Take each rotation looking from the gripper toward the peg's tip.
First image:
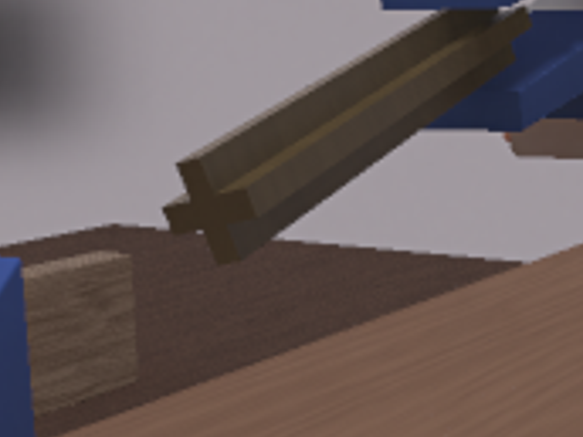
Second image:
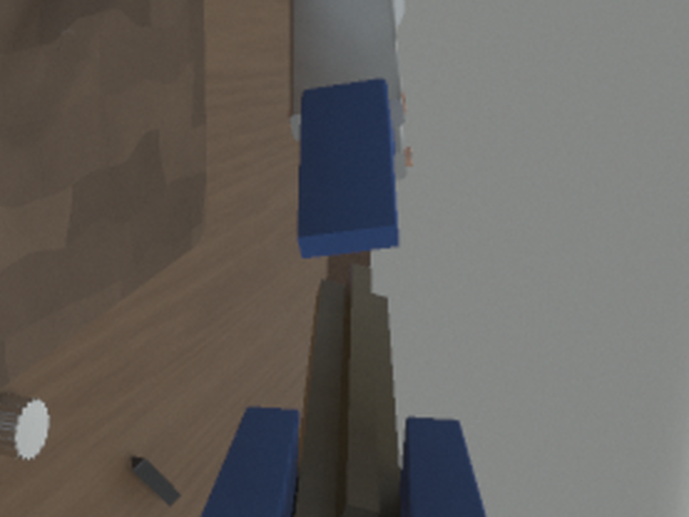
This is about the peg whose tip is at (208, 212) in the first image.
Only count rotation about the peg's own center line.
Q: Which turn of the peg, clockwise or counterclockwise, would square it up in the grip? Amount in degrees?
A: 14° counterclockwise

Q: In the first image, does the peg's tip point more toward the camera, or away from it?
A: Toward
